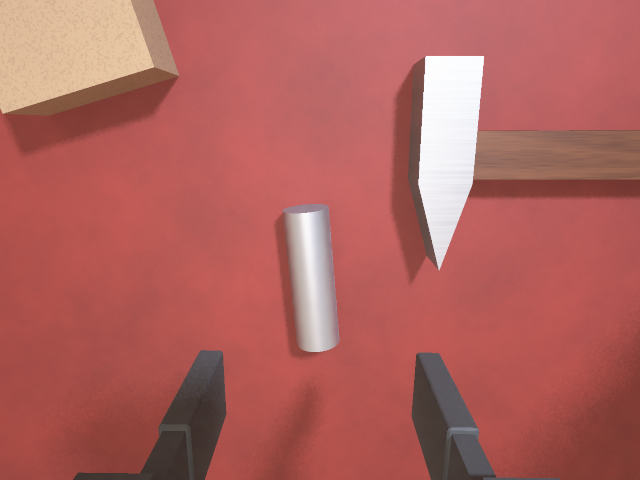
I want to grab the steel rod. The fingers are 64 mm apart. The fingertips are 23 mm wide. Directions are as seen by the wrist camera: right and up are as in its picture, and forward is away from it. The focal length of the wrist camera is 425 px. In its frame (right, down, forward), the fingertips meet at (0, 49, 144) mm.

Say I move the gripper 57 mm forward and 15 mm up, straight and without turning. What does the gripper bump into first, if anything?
Nothing
